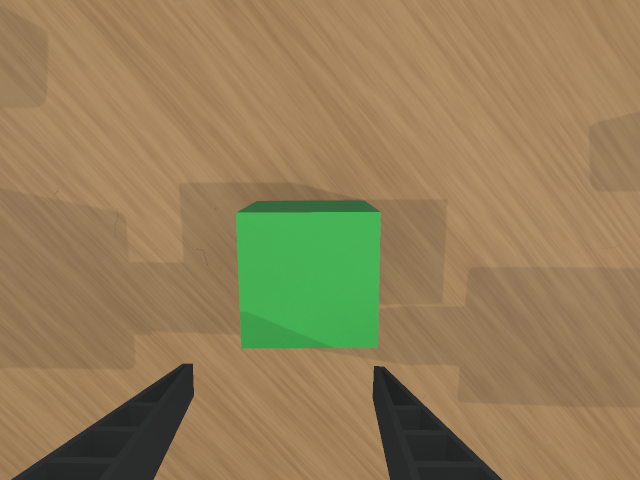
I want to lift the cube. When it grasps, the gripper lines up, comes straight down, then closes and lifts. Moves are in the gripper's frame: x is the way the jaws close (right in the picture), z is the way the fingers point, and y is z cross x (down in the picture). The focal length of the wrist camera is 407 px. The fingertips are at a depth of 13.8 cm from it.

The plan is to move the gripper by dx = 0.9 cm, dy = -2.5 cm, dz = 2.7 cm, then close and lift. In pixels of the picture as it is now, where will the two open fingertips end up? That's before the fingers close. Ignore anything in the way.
[234, 286] and [389, 288]

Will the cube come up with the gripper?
Yes.
